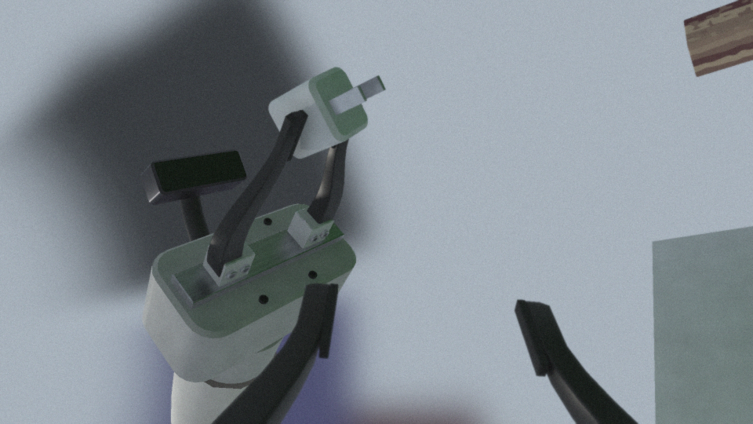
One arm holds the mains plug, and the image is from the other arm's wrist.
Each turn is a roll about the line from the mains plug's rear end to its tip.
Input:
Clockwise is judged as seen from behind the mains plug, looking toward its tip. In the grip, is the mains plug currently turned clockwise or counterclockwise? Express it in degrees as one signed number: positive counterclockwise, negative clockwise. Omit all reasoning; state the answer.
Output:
-12
